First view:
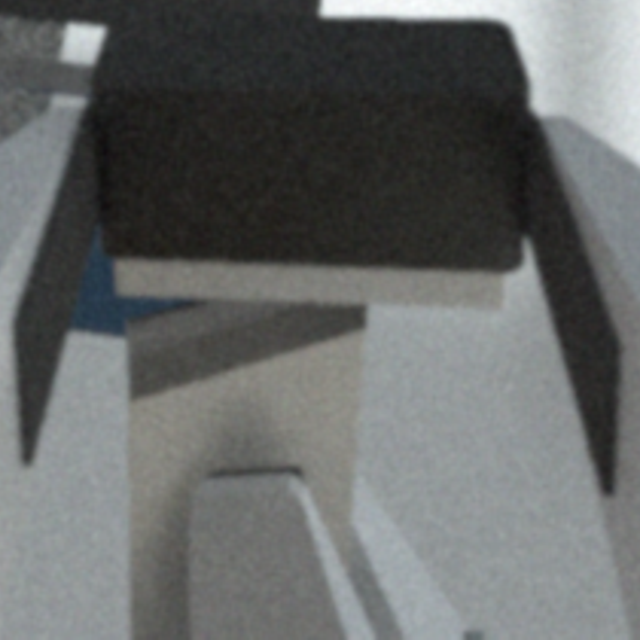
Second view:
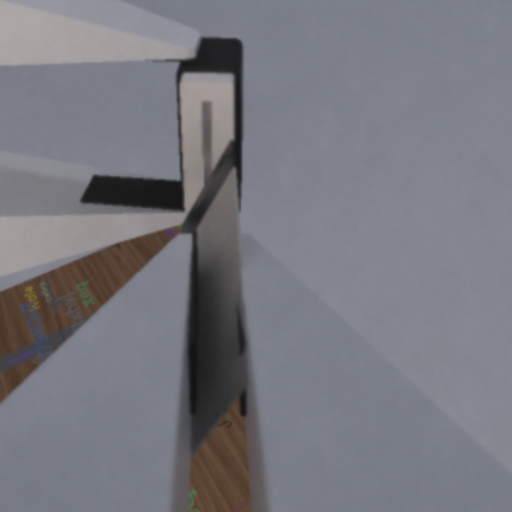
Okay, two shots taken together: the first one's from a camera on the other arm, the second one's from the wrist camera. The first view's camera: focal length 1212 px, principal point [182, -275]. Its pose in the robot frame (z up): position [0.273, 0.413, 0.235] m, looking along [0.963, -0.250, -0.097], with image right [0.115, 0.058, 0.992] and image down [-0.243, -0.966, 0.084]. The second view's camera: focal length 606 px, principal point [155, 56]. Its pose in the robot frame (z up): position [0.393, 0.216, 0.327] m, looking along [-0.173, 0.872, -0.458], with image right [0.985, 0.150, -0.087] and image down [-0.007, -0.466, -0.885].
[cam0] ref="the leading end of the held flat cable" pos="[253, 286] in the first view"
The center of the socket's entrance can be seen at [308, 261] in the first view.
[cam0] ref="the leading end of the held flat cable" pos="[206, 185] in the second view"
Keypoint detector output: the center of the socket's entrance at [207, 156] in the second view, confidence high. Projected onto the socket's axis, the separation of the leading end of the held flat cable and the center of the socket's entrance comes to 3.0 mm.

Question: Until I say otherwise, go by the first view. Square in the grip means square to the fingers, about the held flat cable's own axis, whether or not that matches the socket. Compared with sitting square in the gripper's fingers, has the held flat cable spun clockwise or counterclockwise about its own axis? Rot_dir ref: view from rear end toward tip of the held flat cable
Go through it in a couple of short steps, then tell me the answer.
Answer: Across its tip, its midline runs from [131, 321] to [367, 253]
Square in the fingers, that would run from [125, 276] to [383, 296]
So it's rolled about 26° clockwise
Final answer: clockwise
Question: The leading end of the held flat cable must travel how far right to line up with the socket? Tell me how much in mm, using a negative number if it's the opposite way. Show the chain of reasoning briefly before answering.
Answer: Tip at [253, 286], socket at [308, 261]
Gap along the axis ≈ 3.0 mm
Pushed straight in, it lands at [252, 261]
Its miss has a component of 55.8 px left
Scale that way ≈ 9.78 px/mm
Offset = 55.8 / 9.78 = 5.7 mm
Final answer: 5.7
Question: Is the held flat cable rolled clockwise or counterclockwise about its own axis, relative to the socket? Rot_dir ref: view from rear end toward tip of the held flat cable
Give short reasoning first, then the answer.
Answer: Across its tip, its midline runs from [131, 321] to [367, 253]
Matched to the socket, that would run from [125, 276] to [383, 296]
So it's rolled about 26° clockwise
Final answer: clockwise
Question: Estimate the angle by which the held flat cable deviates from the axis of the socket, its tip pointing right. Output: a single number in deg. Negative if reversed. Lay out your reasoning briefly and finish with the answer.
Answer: Tip at [253, 286]
20 mm back along its center line: [248, 432]
If it were straight, that would be at [256, 446]
The difference has a component of 8.6 px left
At about 9.28 px/mm, that's 8.6 / 9.28 = 0.9 mm
Its rear end leans asin(0.9 / 20) = 3° that way, so its tip points right
Final answer: 3
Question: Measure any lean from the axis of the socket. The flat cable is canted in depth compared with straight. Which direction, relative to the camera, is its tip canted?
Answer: Toward the camera
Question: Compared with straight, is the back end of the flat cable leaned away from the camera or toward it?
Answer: Away from the camera
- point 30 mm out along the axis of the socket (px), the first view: [310, 501]
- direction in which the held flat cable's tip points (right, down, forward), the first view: [0.01, -0.95, -0.32]
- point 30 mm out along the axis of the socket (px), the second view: [195, 242]
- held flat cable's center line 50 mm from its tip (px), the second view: [207, 383]
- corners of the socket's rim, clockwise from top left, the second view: [202, 102], [211, 102], [213, 207], [204, 207]
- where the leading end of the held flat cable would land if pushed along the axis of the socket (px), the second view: [207, 177]
